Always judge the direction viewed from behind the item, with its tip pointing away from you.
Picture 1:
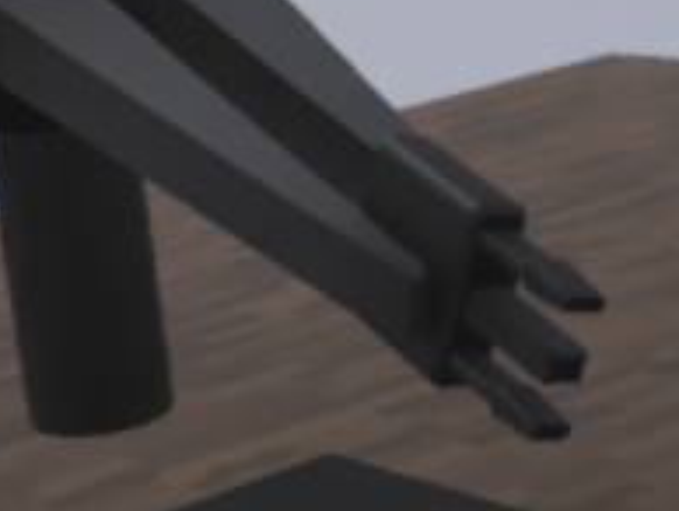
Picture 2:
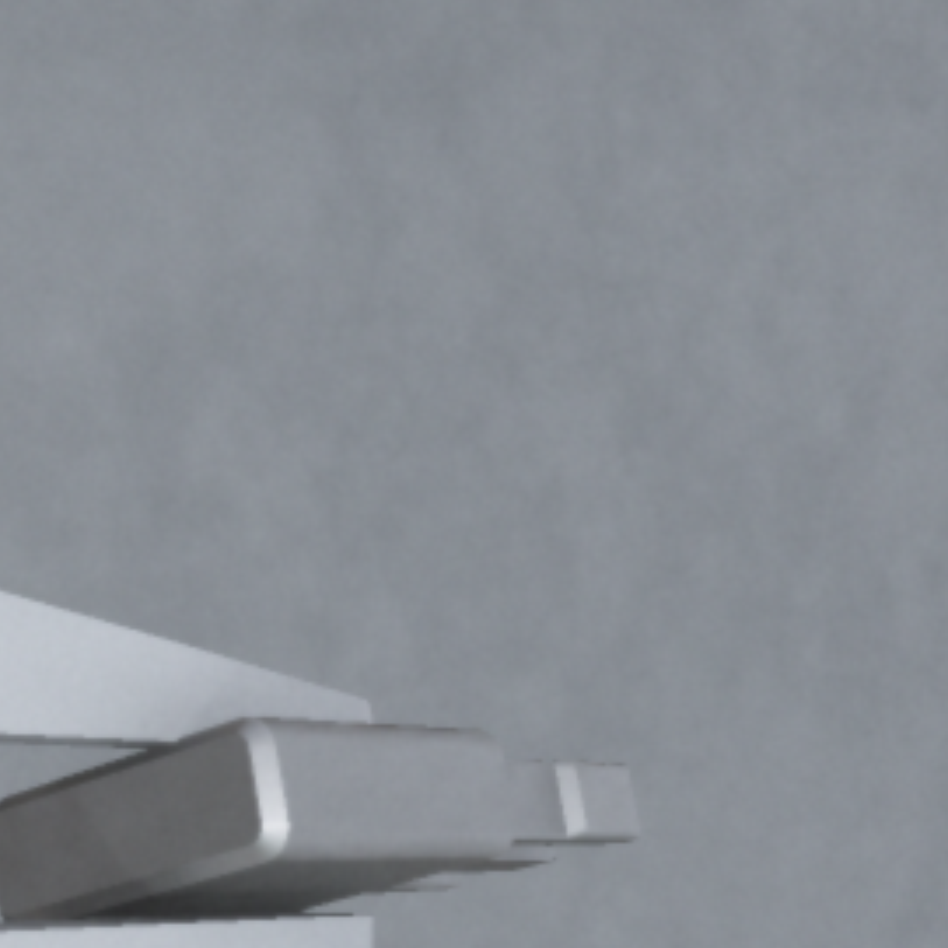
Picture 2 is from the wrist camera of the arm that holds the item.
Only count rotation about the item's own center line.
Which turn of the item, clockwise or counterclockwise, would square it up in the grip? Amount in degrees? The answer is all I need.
clockwise, 13 degrees
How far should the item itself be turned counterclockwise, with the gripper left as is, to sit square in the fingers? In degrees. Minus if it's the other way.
-13
